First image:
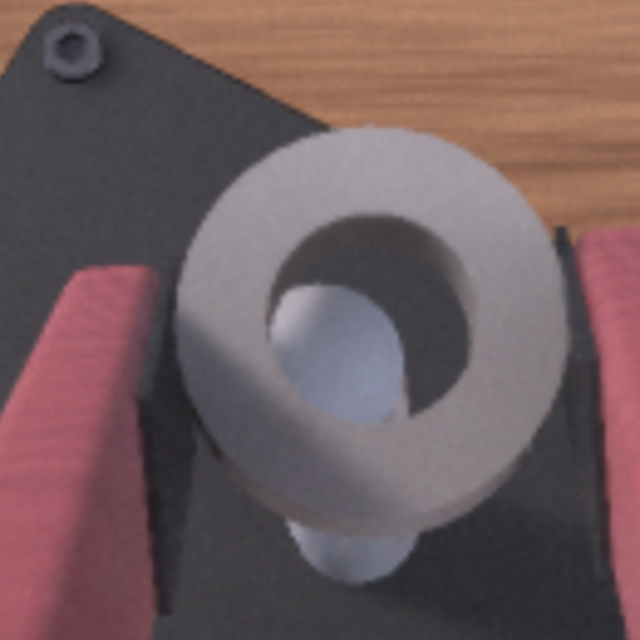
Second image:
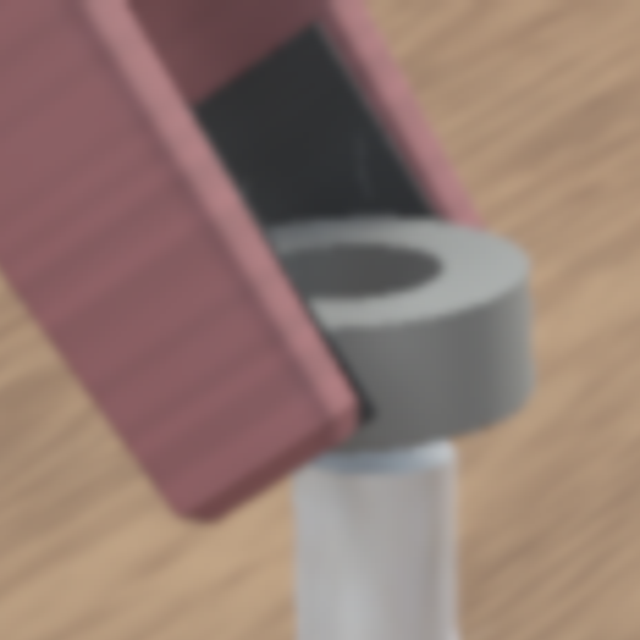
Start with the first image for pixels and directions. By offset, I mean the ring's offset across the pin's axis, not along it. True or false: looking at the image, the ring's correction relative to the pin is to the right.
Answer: False
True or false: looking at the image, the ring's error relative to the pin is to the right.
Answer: True
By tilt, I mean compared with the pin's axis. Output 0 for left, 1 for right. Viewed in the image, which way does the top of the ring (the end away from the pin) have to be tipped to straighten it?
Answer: 0
